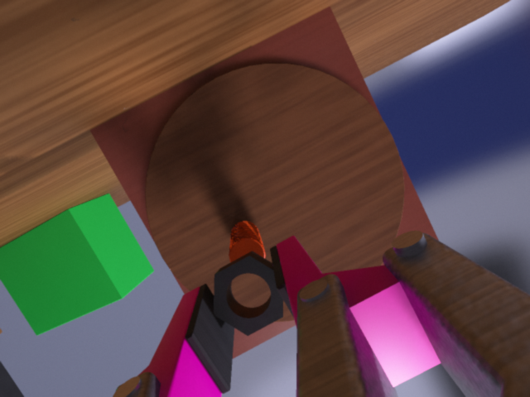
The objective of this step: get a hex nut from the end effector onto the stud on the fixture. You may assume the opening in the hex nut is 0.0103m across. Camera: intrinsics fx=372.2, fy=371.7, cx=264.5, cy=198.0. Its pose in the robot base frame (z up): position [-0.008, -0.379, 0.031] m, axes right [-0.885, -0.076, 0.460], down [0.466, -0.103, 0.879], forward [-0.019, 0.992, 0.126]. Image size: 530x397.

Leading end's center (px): (251, 287)
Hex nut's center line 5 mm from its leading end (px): (249, 292)
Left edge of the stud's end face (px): (229, 258)
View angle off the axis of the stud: 15°
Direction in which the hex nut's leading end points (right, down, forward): [0.05, 0.00, 1.00]
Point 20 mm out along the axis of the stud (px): (250, 280)
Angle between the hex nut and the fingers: 12°
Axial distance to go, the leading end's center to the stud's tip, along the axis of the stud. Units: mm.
Unclear when looking along the axis: roughly 1 to 12 mm. A look from the side would settle it.
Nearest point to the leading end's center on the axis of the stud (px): (248, 262)
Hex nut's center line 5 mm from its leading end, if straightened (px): (252, 294)
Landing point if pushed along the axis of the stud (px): (250, 279)
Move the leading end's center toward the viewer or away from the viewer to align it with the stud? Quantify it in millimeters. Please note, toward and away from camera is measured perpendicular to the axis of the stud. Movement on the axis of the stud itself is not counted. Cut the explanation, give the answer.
6.4 mm toward
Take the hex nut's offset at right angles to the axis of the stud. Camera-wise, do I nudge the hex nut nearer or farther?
nearer
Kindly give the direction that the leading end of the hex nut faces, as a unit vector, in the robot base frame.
[-0.06, 0.99, 0.15]
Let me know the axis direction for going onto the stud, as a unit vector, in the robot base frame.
[0.00, 1.00, 0.00]
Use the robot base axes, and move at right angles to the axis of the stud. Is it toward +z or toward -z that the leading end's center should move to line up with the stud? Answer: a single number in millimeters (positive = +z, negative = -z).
-6.1
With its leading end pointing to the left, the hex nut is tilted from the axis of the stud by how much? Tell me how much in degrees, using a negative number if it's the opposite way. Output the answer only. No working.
-6
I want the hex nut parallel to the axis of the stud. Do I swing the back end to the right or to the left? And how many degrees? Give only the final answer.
6° right
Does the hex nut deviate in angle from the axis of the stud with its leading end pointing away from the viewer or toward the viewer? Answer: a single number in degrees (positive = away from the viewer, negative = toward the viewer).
7
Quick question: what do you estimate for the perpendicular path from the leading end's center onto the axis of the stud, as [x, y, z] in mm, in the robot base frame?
[-2.2, 0.0, -6.1]
